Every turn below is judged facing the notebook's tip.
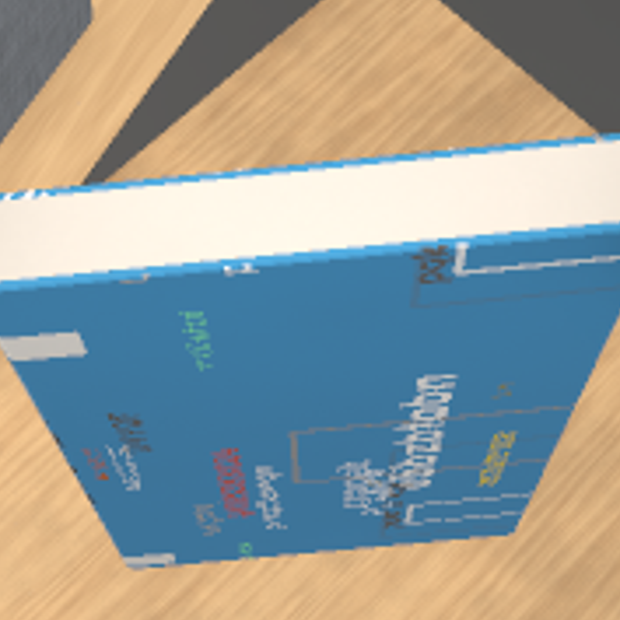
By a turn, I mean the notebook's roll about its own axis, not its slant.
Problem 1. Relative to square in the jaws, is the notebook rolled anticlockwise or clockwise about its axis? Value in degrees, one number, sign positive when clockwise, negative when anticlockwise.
4

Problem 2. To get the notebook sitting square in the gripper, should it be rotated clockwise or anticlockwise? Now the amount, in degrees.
4 degrees anticlockwise
